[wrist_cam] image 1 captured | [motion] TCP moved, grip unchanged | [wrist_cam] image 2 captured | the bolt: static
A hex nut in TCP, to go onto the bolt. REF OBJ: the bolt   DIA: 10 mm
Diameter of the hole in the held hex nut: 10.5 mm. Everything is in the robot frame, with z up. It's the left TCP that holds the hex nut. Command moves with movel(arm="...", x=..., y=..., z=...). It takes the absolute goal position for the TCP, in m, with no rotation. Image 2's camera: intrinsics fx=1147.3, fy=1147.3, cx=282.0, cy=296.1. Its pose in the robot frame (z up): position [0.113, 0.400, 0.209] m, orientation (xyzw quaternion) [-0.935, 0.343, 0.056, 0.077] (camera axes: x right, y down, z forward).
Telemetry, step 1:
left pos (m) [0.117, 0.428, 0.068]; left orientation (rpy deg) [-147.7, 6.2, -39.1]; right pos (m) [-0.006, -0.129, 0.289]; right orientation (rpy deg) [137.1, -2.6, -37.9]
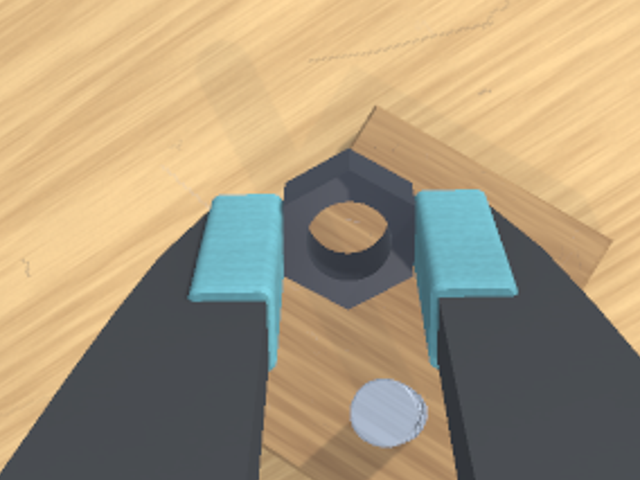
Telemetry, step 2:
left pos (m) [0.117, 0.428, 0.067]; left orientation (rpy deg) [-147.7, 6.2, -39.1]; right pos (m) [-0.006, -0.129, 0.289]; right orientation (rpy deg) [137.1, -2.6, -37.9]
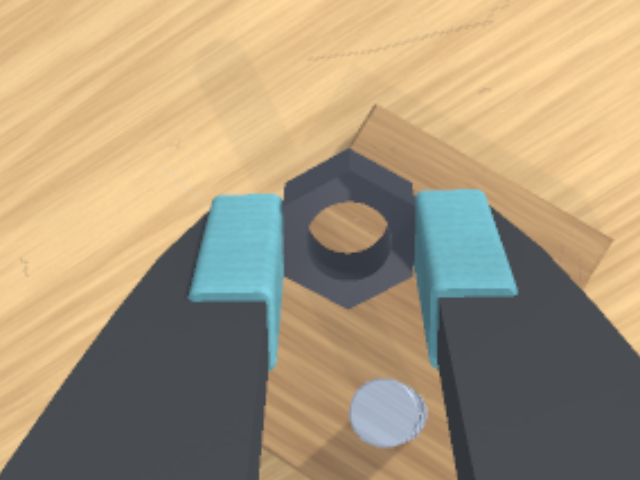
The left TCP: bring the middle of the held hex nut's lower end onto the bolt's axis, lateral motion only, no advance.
movel(arm="left", x=0.103, y=0.407, z=0.067)
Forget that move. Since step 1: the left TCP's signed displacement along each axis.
[0.000, 0.000, -0.001]
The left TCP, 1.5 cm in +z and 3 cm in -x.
movel(arm="left", x=0.087, y=0.428, z=0.082)
